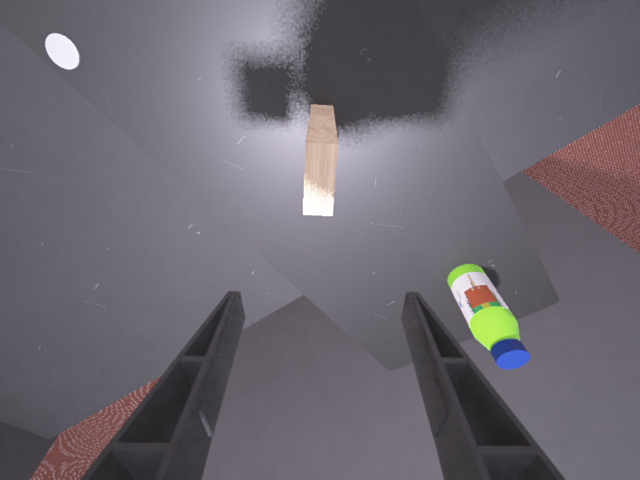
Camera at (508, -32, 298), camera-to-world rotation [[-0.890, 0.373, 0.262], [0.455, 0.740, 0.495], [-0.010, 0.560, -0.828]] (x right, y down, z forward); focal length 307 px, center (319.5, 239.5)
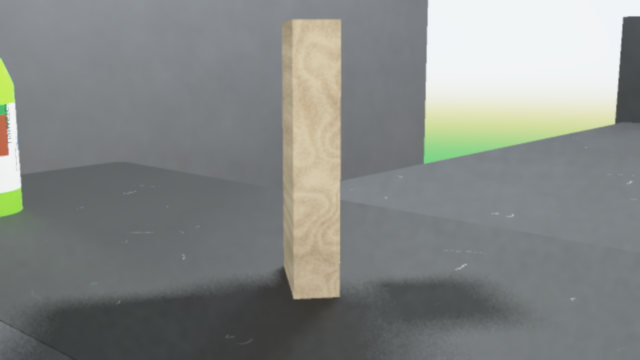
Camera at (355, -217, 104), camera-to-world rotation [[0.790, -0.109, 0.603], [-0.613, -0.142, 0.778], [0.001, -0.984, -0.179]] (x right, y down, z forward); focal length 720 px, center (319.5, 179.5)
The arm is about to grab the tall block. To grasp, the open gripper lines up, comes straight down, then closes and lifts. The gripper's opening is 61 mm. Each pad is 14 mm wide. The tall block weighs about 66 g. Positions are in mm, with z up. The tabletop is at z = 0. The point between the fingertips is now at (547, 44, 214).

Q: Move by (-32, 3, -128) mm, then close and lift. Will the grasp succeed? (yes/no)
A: no
